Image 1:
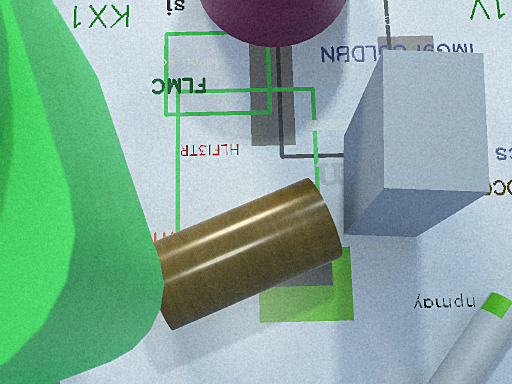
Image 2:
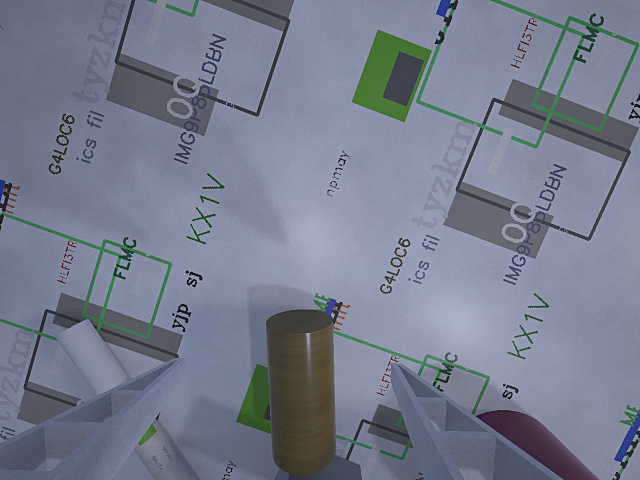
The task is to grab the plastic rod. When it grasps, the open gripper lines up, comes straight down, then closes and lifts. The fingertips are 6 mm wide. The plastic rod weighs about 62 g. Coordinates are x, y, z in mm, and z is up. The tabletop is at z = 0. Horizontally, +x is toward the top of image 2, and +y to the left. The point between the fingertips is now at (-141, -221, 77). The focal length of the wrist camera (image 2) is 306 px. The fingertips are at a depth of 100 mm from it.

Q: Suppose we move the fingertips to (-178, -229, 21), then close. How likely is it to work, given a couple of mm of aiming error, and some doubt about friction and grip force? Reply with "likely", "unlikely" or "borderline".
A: likely
